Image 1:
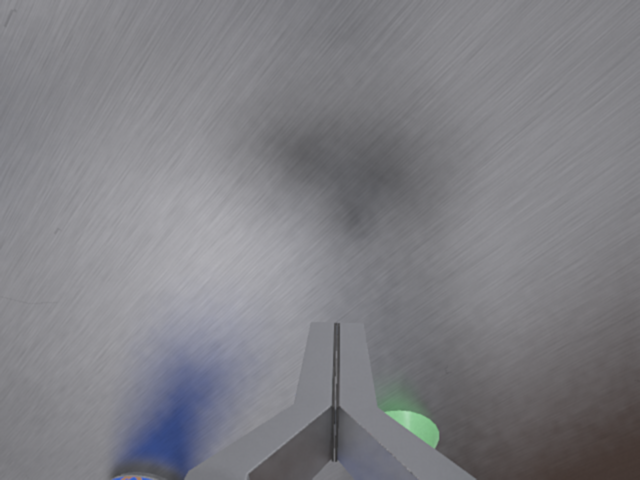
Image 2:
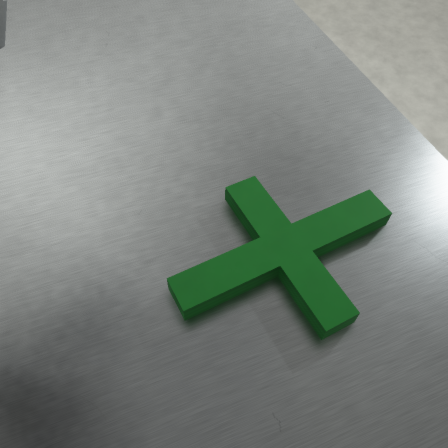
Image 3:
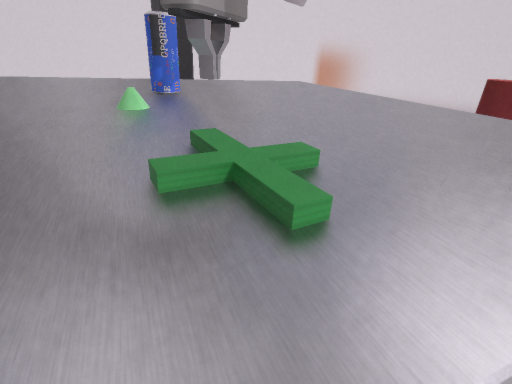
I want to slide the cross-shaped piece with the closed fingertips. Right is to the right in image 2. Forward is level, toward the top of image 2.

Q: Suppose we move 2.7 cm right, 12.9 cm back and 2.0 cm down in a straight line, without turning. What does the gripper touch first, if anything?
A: Nothing
